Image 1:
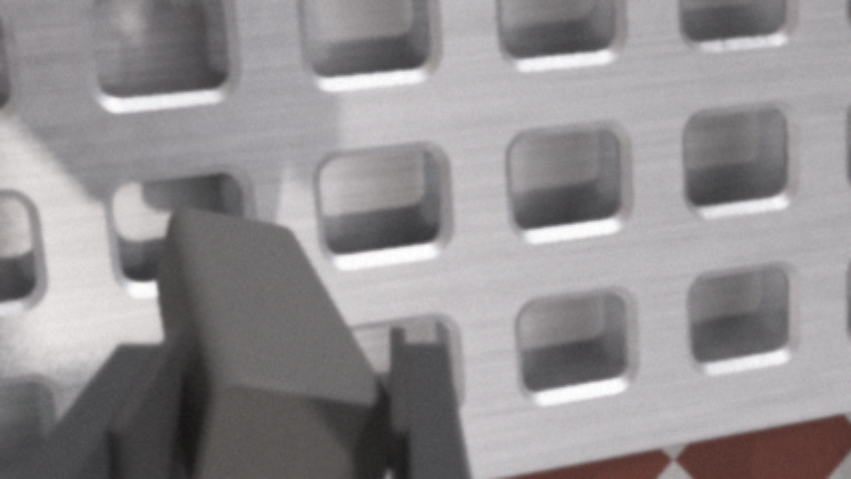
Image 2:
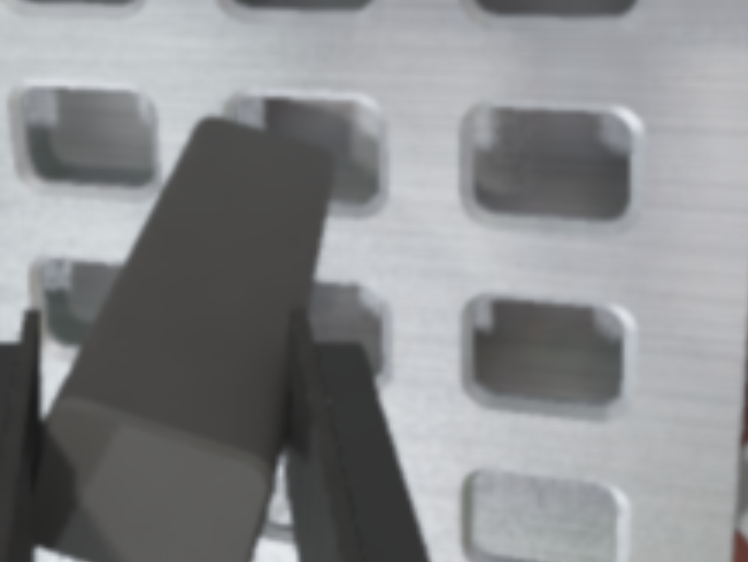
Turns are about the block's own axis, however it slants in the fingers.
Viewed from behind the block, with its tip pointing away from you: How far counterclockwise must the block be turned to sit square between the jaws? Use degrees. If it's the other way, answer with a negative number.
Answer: 13.5

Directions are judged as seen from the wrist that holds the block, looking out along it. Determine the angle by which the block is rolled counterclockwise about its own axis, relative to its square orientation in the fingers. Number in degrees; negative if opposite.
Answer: -13.5
